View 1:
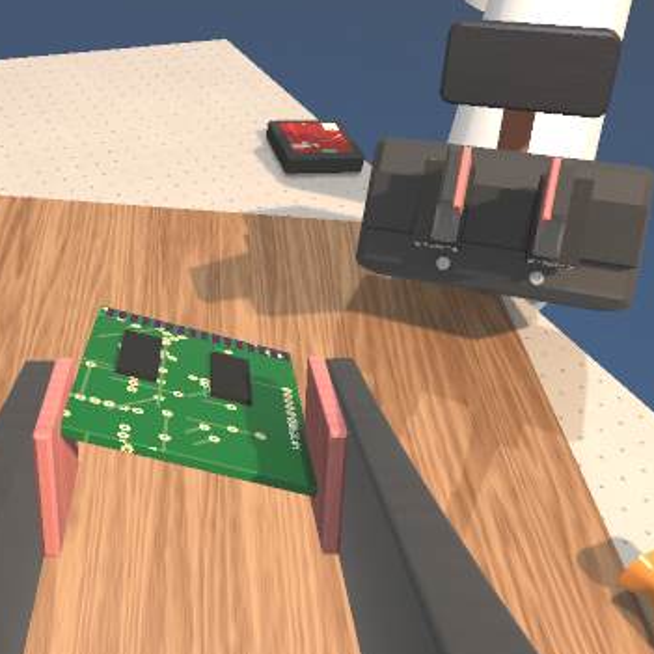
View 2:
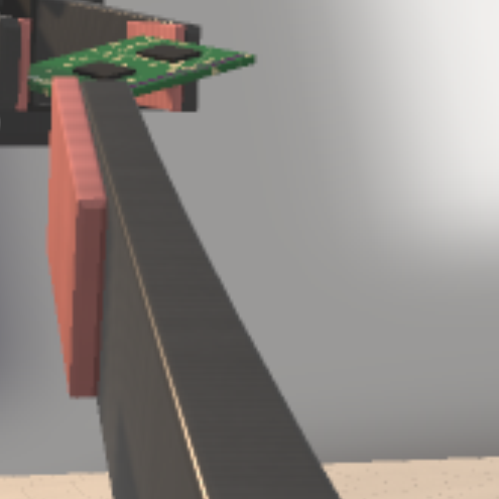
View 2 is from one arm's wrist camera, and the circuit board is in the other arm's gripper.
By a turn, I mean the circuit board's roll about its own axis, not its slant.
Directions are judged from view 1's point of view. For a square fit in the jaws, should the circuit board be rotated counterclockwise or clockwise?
counterclockwise
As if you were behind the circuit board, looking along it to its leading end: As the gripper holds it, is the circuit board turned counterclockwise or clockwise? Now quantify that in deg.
15° clockwise
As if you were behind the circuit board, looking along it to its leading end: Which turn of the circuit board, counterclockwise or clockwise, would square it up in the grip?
counterclockwise
